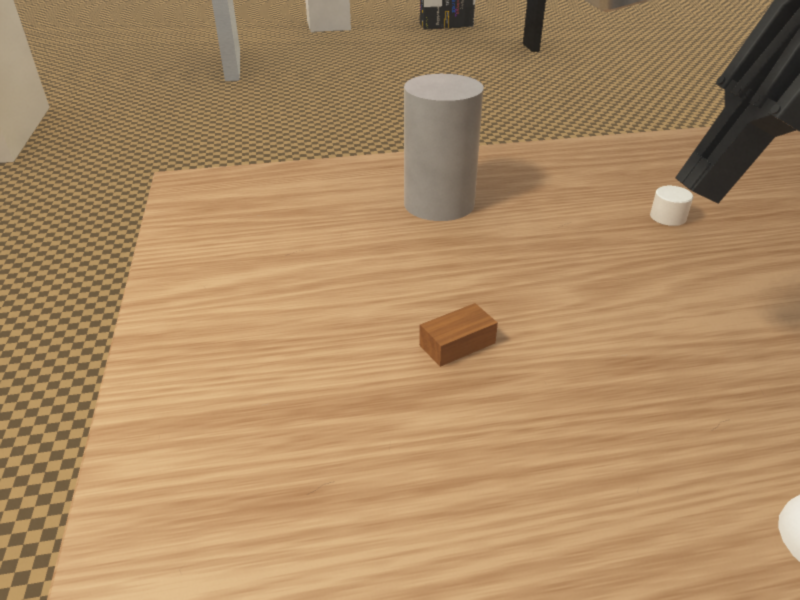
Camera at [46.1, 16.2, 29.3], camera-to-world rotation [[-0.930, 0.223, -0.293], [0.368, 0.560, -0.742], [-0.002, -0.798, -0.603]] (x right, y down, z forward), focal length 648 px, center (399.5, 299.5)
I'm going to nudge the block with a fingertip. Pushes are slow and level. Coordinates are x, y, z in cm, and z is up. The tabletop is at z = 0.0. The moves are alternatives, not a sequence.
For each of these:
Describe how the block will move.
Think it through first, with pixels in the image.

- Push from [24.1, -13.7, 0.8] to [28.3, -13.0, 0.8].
Center of mass: [458, 334]
Path: [533, 315] to [485, 335]
Looking along the push, its line passes 1.0 cm left of the center of mass.
Pushing on the left turns it clockwise.
Answer: It slides, and turns clockwise by about 20° (seen from above).

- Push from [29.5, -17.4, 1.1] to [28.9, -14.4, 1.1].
Center of mass: [458, 334]
Path: [443, 299] to [468, 322]
Looking along the push, its line passes 1.2 cm left of the center of mass.
Pushing on the left turns it clockwise.
Answer: It slides, and turns clockwise by about 30° (seen from above).
